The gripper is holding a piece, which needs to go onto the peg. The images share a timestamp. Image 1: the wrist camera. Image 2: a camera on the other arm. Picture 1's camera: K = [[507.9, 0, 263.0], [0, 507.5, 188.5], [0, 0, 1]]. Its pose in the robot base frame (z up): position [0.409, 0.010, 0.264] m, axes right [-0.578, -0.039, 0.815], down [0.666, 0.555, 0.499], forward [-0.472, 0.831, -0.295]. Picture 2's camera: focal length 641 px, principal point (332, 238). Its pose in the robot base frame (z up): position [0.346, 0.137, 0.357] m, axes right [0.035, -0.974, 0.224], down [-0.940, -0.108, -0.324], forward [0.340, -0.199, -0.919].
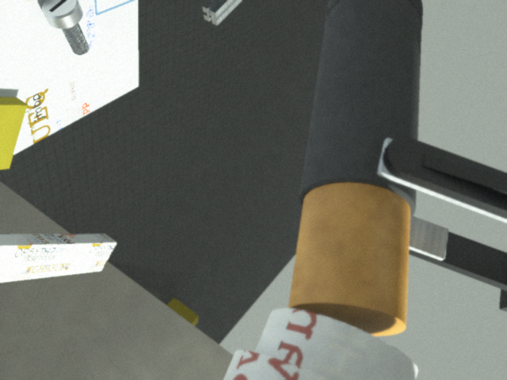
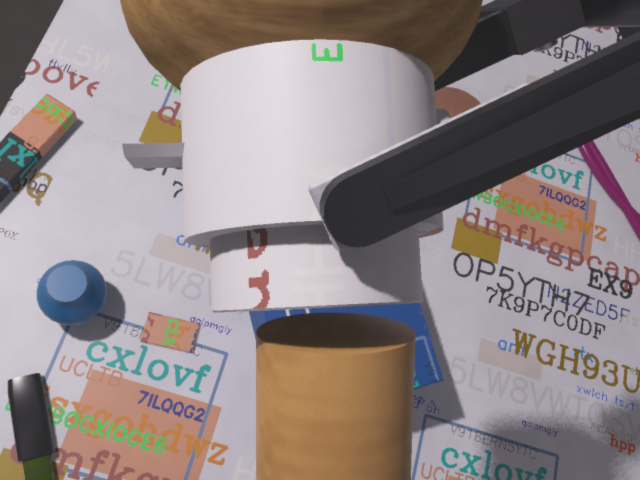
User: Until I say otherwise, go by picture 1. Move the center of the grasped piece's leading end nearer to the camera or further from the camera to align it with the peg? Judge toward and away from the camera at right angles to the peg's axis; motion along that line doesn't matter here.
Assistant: nearer

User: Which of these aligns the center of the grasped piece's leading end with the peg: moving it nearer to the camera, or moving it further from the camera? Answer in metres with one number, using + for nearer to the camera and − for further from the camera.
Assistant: +0.0029

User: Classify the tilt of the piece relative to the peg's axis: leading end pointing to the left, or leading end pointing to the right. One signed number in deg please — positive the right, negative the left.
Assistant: +13.3
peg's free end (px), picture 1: (345, 320)
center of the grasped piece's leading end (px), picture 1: (341, 341)
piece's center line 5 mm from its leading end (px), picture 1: (333, 363)
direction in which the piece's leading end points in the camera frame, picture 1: [0.39, -0.83, 0.41]
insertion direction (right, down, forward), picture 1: [0.17, -0.88, 0.45]
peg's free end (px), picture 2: (335, 330)
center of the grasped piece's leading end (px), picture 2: (318, 307)
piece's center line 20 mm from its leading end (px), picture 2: (312, 181)
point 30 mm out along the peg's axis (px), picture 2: (338, 138)
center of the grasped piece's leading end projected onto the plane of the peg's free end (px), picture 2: (317, 331)
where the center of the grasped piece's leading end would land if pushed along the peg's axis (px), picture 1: (343, 323)

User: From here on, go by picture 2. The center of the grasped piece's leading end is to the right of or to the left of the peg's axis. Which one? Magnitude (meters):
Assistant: 0.0029 m left

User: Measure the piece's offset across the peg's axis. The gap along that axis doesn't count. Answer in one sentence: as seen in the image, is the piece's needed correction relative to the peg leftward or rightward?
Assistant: Its needed correction is rightward.
